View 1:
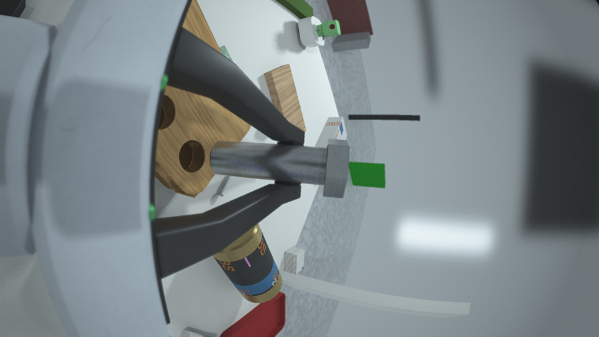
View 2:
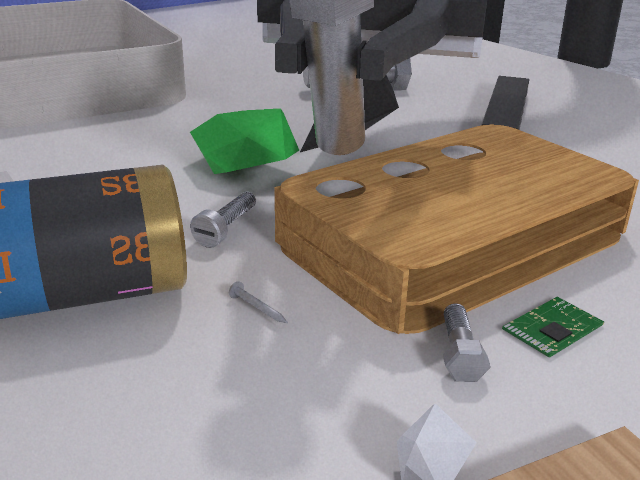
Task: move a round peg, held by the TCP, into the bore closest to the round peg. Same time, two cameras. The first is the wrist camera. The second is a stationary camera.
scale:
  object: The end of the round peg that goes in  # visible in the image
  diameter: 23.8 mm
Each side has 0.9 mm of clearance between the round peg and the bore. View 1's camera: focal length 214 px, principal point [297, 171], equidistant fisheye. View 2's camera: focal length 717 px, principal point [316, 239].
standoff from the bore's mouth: 26 mm
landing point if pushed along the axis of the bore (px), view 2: [339, 190]
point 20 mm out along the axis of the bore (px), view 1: [207, 156]
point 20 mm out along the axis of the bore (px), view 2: [341, 150]

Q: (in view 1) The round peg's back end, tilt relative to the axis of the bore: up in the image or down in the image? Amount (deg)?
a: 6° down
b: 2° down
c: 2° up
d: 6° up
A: b

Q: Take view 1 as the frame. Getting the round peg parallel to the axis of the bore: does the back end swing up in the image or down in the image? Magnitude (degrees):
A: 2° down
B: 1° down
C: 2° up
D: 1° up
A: C

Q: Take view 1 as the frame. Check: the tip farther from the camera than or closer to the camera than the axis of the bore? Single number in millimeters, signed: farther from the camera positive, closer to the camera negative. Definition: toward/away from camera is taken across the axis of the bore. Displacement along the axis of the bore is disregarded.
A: 3

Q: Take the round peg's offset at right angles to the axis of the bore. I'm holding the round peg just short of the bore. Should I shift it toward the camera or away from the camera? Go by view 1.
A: I should shift it toward the camera.
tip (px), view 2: [340, 141]
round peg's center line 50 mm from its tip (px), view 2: [334, 53]
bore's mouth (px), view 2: [340, 187]
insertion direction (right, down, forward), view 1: [-0.88, -0.07, 0.47]
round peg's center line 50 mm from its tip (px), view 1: [285, 163]

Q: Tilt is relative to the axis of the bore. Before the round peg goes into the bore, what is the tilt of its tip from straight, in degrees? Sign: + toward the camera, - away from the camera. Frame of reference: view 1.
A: +21°

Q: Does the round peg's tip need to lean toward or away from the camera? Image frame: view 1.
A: It needs to lean away from the camera.
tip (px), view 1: [216, 157]
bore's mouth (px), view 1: [192, 156]
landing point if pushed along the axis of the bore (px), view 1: [196, 156]

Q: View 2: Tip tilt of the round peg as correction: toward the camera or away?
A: As correction, the tip should be tilted 20° toward the camera.
